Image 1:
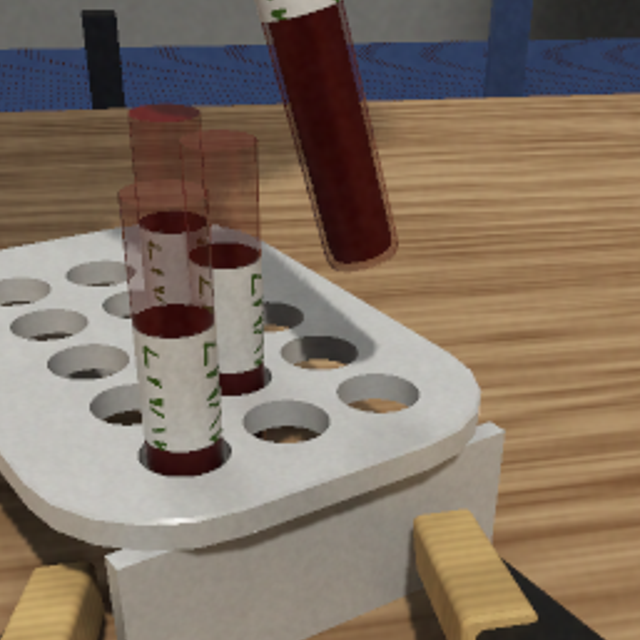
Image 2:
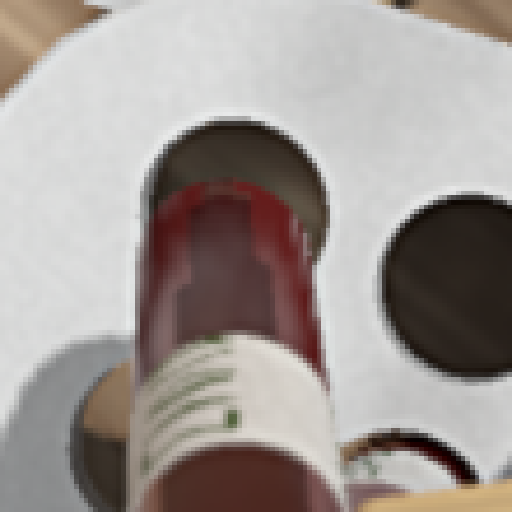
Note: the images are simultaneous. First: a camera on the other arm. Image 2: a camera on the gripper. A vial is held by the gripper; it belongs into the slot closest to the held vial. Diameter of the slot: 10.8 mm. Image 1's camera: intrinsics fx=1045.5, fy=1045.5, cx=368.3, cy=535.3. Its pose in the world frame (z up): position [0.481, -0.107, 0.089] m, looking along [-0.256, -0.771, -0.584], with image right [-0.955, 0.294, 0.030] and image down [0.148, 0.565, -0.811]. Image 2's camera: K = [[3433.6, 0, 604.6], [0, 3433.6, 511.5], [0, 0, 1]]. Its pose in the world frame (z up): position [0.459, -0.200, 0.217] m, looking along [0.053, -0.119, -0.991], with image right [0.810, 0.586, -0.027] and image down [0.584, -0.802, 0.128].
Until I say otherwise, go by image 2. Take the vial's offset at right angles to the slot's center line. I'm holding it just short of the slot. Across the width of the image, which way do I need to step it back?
To the left.
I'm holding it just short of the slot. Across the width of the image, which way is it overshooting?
To the right.
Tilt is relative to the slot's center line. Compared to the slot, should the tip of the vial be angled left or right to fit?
Right.
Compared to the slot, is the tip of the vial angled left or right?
Left.
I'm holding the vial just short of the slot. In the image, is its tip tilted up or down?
Up
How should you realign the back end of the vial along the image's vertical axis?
Tilt it up
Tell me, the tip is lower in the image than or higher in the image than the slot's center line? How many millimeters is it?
1.5 mm lower
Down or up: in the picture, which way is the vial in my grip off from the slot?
down
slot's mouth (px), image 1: (378, 392)
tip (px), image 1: (364, 257)
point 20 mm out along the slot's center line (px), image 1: (384, 242)
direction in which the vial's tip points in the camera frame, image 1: [0.24, 0.80, 0.55]
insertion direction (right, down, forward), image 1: [-0.03, 0.81, 0.58]
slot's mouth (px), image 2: (234, 214)
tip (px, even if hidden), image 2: (223, 258)
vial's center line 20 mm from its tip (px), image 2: (230, 380)
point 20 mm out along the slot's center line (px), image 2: (180, 231)
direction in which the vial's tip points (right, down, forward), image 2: [-0.12, -0.35, 0.93]
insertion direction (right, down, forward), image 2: [0.03, -0.13, 0.99]
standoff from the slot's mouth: 18.2 mm
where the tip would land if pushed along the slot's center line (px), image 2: (268, 240)
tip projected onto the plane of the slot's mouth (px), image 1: (360, 394)
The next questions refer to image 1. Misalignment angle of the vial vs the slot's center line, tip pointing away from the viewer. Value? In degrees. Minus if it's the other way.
-0.9
